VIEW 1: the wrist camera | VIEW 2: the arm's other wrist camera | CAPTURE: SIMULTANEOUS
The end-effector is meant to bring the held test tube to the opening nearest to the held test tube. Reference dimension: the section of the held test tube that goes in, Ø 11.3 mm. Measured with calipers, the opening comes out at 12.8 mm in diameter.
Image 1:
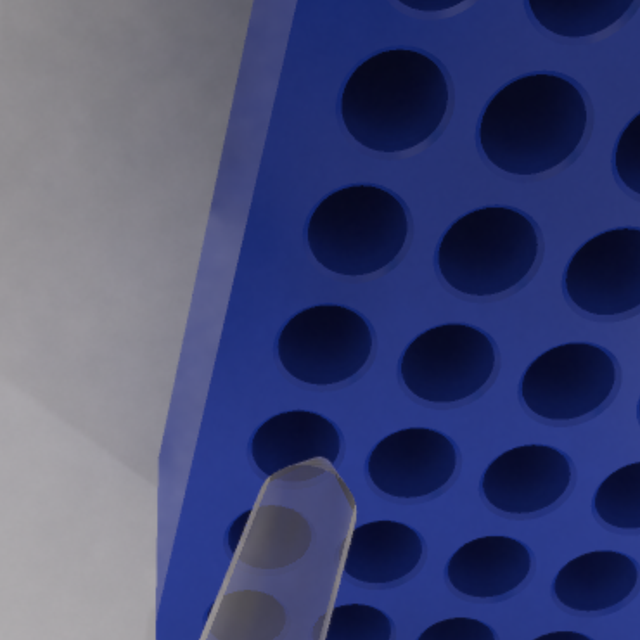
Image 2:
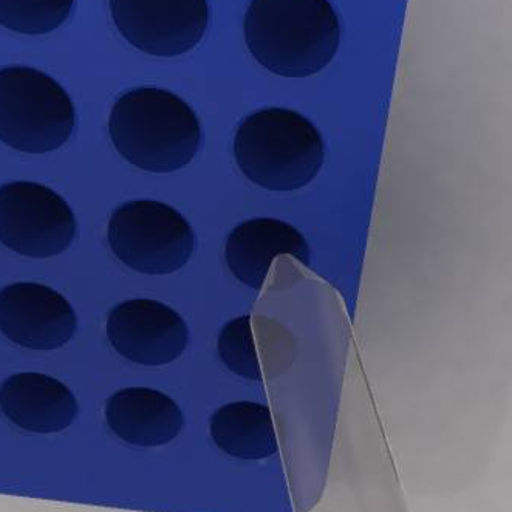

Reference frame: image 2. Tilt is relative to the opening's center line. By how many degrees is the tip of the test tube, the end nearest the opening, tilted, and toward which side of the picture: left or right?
16° to the left
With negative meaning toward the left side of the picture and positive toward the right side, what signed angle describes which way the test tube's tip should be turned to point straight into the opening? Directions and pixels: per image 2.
+16°
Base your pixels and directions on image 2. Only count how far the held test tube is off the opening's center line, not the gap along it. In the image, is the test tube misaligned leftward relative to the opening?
No
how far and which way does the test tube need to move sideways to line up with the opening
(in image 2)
3.4 mm left
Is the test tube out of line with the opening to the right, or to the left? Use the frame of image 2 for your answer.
right
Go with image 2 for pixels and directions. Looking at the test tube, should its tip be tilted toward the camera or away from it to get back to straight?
away
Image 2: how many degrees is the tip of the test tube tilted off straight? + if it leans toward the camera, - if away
+5°
